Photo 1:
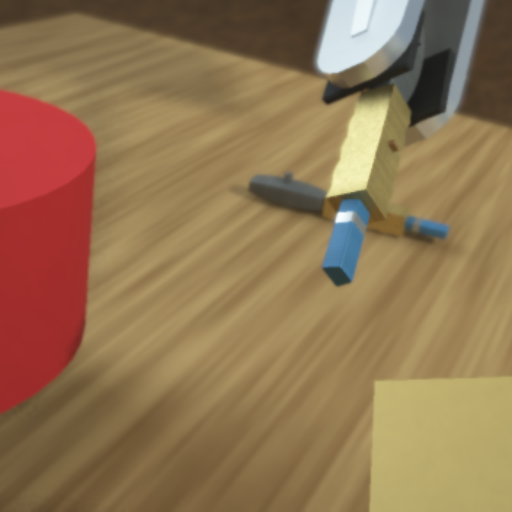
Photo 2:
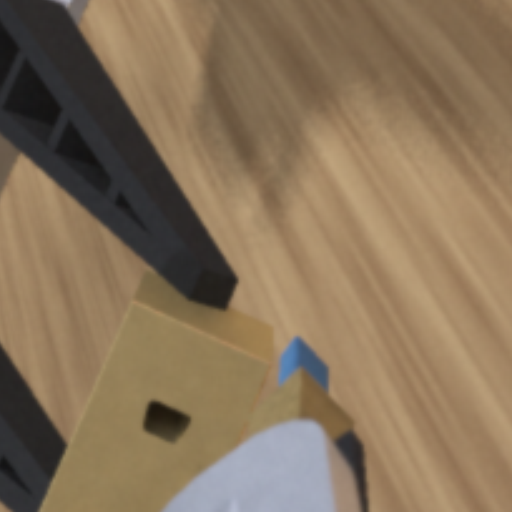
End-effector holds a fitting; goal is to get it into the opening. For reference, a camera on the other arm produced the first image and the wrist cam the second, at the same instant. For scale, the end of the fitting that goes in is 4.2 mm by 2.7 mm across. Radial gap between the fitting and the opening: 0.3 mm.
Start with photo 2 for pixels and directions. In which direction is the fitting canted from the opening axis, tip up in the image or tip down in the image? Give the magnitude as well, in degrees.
9° up
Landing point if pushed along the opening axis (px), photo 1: (322, 457)
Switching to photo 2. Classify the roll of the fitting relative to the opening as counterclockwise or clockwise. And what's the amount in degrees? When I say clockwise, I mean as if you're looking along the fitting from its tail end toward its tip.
23° clockwise
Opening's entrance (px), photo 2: (165, 422)
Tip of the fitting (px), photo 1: (337, 276)
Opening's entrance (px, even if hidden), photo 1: (476, 416)
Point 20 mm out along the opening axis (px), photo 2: (147, 489)
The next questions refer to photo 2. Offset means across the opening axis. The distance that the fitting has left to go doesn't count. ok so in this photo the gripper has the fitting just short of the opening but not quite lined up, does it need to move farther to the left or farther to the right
farther to the left
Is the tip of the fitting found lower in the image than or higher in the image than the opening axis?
Higher
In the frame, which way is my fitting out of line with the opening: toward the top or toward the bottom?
top
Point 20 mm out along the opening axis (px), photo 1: (468, 256)
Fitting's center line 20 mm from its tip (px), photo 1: (368, 163)
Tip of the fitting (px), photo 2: (303, 361)
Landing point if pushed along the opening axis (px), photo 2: (300, 302)
